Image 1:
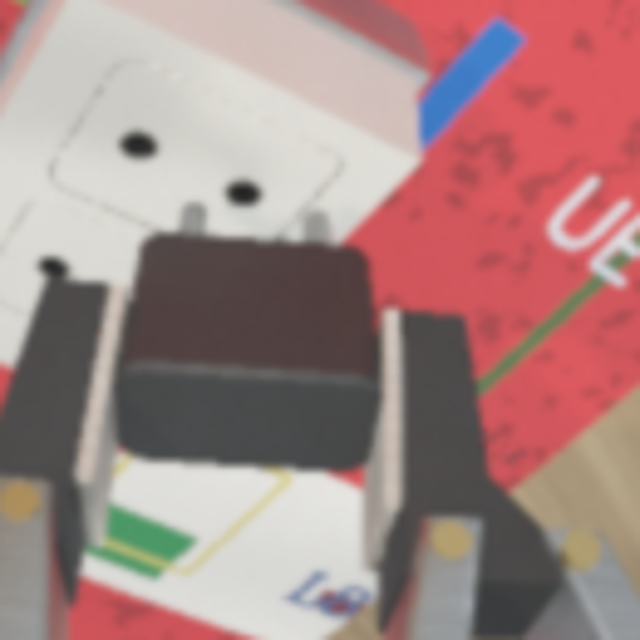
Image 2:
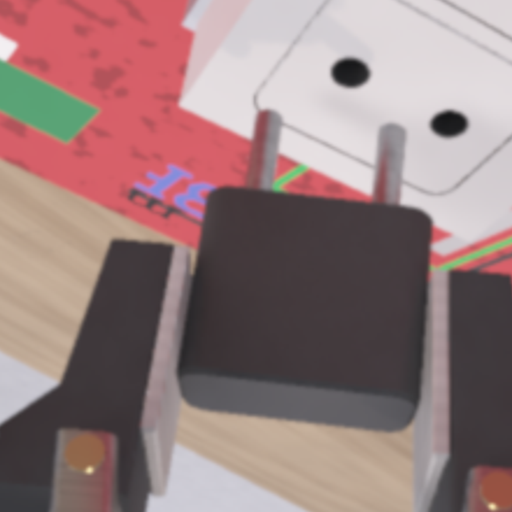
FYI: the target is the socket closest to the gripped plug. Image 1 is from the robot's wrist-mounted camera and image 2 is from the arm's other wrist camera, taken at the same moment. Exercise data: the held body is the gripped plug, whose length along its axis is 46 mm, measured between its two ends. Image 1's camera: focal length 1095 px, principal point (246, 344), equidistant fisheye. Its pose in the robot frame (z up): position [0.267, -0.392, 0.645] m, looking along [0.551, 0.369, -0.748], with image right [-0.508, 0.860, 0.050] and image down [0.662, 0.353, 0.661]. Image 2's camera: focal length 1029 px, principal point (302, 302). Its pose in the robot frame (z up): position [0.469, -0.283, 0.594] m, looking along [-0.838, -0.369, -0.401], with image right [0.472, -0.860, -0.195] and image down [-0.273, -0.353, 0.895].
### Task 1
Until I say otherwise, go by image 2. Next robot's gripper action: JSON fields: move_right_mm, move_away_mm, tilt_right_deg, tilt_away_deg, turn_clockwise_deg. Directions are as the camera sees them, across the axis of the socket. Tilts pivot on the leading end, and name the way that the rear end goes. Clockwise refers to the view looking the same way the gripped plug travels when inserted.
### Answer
{"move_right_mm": 10.6, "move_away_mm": 1.7, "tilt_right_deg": 2, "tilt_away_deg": -12, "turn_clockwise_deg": 28}
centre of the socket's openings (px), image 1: (192, 170)
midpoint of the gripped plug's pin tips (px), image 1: (255, 215)
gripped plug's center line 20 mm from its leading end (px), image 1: (252, 295)
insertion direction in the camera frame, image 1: [0.07, -0.79, 0.61]
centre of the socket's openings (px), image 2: (400, 99)
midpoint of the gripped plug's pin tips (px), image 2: (331, 121)
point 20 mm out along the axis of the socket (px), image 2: (396, 193)
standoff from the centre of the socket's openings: 7.7 mm
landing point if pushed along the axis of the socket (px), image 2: (334, 87)
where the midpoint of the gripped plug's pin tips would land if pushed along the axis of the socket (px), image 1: (258, 180)

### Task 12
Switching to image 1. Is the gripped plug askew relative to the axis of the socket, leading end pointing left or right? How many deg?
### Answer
left, 1°
